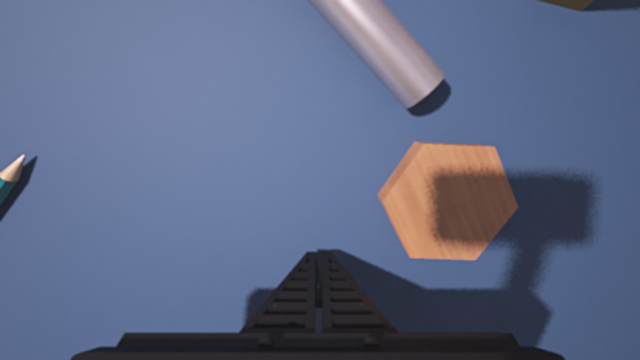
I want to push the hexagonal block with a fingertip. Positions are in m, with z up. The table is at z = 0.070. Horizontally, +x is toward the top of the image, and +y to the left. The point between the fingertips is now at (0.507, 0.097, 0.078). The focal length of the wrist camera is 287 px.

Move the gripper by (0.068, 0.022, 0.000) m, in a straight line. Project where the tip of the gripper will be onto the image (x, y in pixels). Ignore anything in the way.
(271, 118)

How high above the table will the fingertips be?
0.008 m

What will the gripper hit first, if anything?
Nothing

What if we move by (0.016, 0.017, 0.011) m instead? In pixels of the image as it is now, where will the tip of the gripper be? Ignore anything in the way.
(281, 235)
